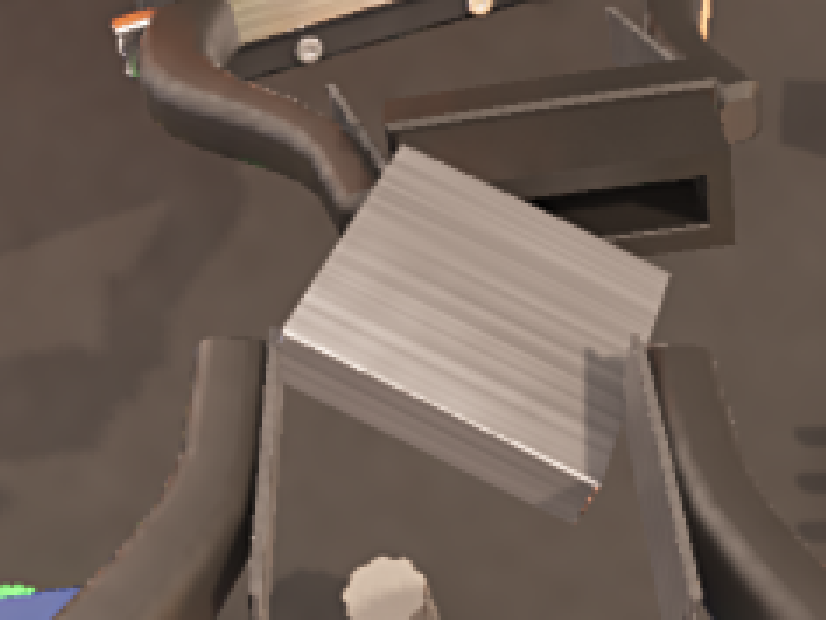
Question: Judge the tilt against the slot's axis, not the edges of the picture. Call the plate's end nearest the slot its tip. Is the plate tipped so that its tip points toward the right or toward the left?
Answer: Its tip points toward the right.
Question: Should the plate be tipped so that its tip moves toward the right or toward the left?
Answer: Its tip should move toward the left.
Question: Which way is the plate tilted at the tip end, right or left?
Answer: Right
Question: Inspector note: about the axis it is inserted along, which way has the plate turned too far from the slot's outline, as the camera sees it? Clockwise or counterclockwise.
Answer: clockwise
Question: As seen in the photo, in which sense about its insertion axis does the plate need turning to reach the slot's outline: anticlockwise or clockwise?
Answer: anticlockwise
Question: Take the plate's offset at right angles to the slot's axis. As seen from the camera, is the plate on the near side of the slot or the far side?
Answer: near
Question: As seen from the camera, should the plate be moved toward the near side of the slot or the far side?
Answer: far
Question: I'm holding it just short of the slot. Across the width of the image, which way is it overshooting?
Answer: To the left.
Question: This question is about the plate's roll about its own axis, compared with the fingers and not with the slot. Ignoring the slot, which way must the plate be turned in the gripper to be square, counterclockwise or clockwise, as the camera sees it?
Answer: It must be turned counterclockwise in the gripper.
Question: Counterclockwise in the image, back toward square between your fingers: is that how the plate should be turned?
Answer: Yes
